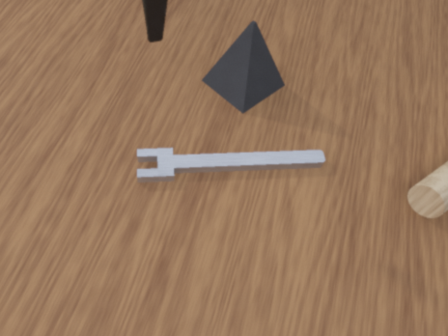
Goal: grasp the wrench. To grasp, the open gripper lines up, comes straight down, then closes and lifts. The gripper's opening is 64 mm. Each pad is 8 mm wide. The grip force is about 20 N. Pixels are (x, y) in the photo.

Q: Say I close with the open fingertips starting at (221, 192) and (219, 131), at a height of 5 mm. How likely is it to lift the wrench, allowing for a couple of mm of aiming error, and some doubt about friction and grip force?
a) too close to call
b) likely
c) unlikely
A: b
